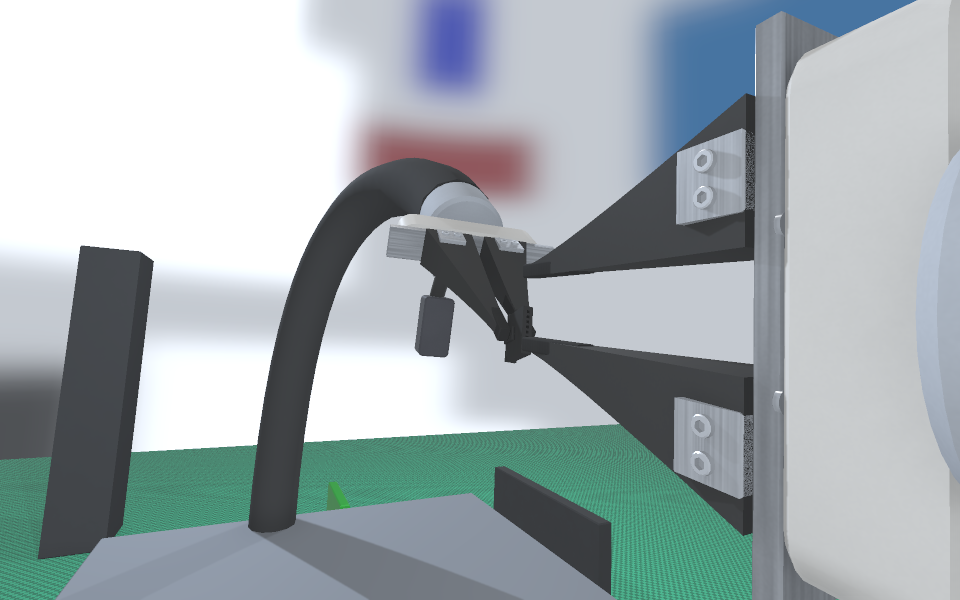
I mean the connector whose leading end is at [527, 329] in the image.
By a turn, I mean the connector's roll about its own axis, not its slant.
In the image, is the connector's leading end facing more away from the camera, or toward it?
toward

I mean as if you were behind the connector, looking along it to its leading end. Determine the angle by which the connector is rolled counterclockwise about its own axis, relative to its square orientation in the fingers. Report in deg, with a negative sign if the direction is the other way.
+5.3
